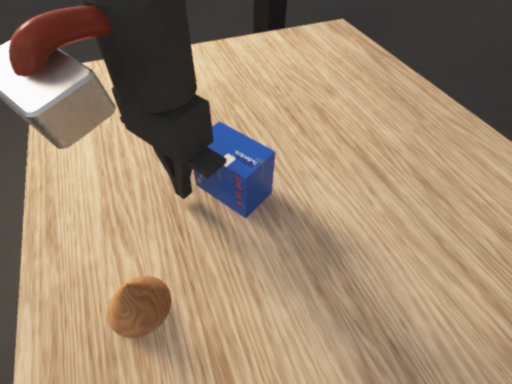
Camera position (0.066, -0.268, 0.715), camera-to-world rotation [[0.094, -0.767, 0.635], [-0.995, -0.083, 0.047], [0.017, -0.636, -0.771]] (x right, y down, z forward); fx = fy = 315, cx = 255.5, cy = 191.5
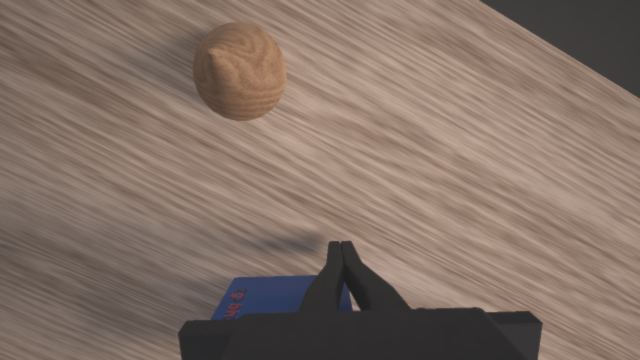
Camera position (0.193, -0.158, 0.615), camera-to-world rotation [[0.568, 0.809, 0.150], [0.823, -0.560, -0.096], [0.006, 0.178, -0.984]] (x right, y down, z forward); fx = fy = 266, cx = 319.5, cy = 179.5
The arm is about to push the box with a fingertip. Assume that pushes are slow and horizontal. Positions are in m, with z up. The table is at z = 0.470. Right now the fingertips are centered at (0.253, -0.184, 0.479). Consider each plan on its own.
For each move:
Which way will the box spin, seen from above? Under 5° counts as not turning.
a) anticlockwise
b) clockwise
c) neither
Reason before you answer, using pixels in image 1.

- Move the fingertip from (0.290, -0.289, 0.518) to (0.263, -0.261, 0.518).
Center of mass: (232, 169)
Path: (297, 144) to (265, 162)
Looking along the push, its line passes 0.026 m left of the center of mass.
Pushing on the left turns it clockwise.
Answer: b

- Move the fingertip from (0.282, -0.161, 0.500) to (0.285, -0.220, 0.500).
Center of mass: (232, 169)
Path: (163, 153) to (224, 155)
Looking along the push, its line passes 0.016 m left of the center of mass.
Pushing on the left turns it clockwise.
Answer: b

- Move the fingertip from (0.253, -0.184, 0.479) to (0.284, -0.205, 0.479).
Center of mass: (232, 169)
Path: (183, 192) to (210, 170)
Looking along the push, its line passes 0.029 m left of the center of mass.
Pushing on the left turns it clockwise.
Answer: b

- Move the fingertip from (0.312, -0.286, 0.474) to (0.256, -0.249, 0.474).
Center of mass: (232, 169)
Path: (289, 160) to (250, 198)
Looking along the push, its line passes 0.023 m left of the center of mass.
Pushing on the left turns it clockwise.
Answer: b

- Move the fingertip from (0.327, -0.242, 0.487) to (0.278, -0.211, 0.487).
Center of mass: (232, 169)
Path: (251, 140) to (214, 170)
Looking along the push, its line passes 0.021 m right of the center of mass.
Pushing on the right turns it counterclockwise.
Answer: a

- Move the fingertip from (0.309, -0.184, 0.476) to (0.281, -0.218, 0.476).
Center of mass: (232, 169)
Path: (196, 154) to (222, 176)
The line of the push goes through the center of mass.
That leaves almost no lever to turn it.
Answer: c
